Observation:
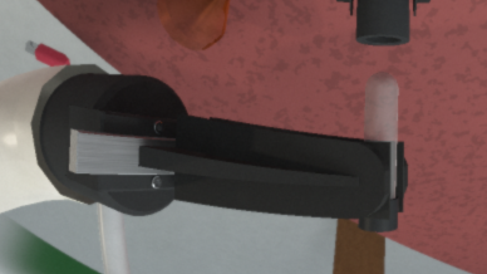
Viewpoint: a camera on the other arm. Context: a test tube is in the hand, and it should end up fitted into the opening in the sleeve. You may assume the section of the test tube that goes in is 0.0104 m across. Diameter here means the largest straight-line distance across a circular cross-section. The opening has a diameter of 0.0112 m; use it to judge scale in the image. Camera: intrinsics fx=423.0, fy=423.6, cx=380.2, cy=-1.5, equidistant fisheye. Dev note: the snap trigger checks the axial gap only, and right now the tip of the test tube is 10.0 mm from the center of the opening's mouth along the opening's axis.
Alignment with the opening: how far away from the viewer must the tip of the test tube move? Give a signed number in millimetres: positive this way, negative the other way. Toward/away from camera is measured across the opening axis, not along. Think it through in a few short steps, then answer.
Tip at (382, 72), opening at (382, 40)
Gap along the axis ≈ 10.0 mm
Pushed straight in, it lands at (382, 41)
Its miss has a component of 1.0 px away from the viewer
Scale that way ≈ 0.64 px/mm
Offset = 1.0 / 0.64 = 1.6 mm
So: -1.6
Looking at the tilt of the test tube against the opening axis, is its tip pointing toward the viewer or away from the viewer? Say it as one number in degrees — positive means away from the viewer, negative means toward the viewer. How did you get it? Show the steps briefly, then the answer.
If it were straight, the test tube would be seen about 82° from end-on
It's seen about 84° from end-on
Its tail end leans 84 - 82 = 2° away from the viewer, so its tip points toward the viewer
So: -2
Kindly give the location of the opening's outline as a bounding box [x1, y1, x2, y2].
[365, 36, 400, 44]
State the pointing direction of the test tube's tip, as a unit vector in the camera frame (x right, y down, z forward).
[0.03, -0.96, 0.27]
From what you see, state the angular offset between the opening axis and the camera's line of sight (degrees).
78
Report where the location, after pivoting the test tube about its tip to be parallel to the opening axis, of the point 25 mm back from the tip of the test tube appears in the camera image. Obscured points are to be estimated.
(381, 150)
